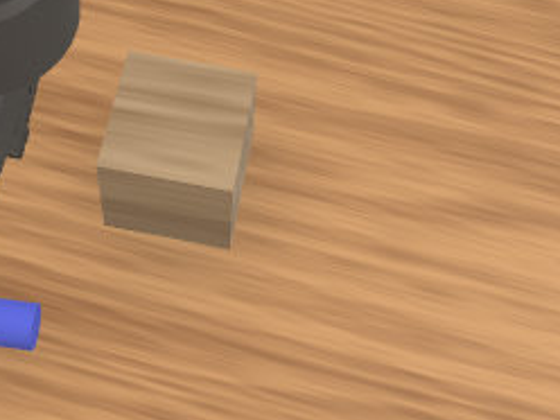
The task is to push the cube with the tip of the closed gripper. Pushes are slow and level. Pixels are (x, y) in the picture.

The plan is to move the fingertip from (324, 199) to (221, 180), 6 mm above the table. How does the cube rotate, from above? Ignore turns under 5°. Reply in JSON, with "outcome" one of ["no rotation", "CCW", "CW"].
{"outcome": "no rotation"}
